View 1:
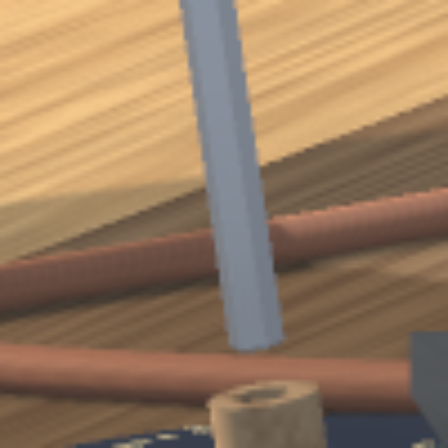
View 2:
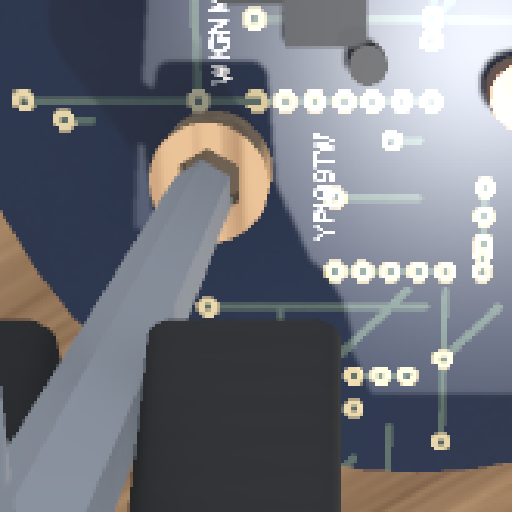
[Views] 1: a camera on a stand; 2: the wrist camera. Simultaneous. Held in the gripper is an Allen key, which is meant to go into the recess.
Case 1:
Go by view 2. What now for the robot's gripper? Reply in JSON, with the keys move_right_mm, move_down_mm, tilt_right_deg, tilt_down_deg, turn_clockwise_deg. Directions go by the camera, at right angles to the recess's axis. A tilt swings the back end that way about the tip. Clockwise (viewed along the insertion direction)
{"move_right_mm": 0.0, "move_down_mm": 0.3, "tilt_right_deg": 0, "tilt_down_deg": 0, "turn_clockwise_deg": 0}
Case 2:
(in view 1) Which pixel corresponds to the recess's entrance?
(263, 394)
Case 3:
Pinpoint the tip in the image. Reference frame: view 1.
(257, 346)
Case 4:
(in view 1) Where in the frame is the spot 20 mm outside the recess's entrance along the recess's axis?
(230, 171)
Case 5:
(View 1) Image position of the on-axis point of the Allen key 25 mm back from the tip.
(216, 65)
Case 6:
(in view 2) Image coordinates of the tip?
(203, 190)
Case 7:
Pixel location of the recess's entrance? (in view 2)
(208, 183)
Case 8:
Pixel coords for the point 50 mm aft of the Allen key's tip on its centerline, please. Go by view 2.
(94, 412)
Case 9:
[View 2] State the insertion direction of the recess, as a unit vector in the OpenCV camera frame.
[-0.02, -0.41, 0.91]
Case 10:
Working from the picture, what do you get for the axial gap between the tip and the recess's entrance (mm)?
4.4 mm
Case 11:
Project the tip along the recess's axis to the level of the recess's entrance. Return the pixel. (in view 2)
(208, 180)
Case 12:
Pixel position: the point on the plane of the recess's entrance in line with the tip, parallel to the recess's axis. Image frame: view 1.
(264, 395)
